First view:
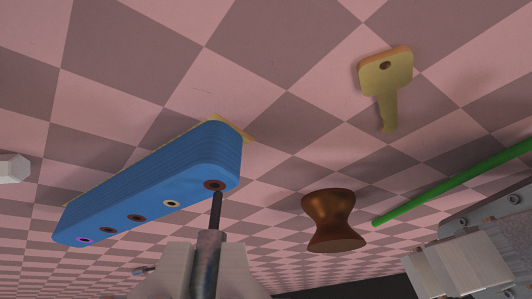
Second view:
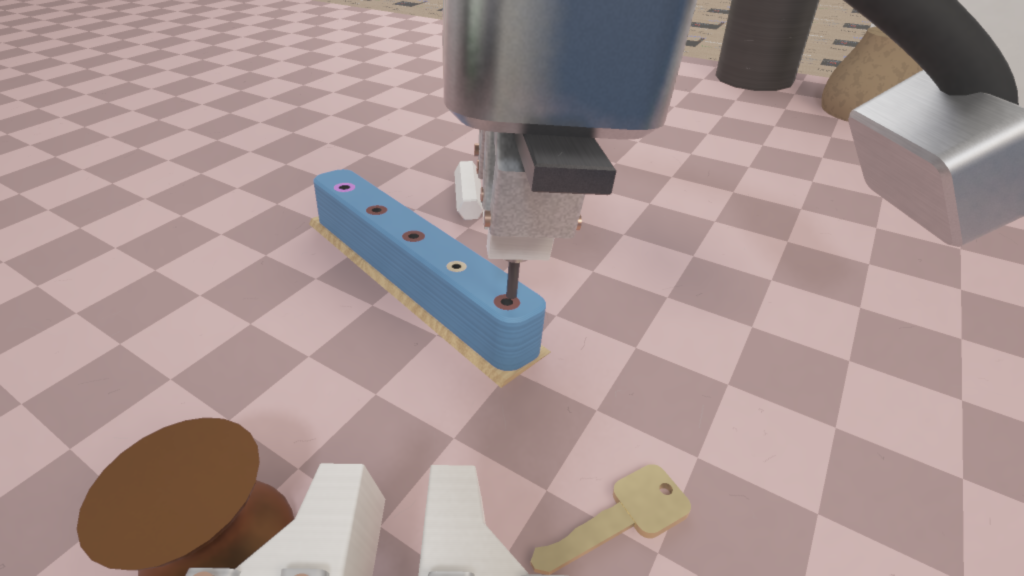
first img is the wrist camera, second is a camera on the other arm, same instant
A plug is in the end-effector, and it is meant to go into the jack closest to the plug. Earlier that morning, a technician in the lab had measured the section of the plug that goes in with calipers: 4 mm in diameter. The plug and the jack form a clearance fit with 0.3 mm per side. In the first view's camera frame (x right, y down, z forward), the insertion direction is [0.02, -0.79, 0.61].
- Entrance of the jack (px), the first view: (214, 185)
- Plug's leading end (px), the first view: (218, 192)
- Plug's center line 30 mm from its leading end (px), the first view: (208, 267)
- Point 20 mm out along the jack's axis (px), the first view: (208, 230)
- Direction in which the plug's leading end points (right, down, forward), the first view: [0.02, -0.79, 0.61]
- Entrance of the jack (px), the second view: (506, 302)
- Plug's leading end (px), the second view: (511, 296)
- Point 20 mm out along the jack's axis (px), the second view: (510, 255)
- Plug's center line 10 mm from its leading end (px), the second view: (513, 273)
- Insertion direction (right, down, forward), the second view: [-0.07, 0.82, 0.57]
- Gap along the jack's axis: 4 mm
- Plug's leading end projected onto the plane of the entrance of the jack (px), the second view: (510, 305)
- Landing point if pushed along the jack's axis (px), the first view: (219, 184)

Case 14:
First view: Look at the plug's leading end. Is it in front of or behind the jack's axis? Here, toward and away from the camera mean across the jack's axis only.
In front

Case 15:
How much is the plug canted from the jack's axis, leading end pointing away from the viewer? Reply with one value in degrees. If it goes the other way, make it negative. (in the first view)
0.0
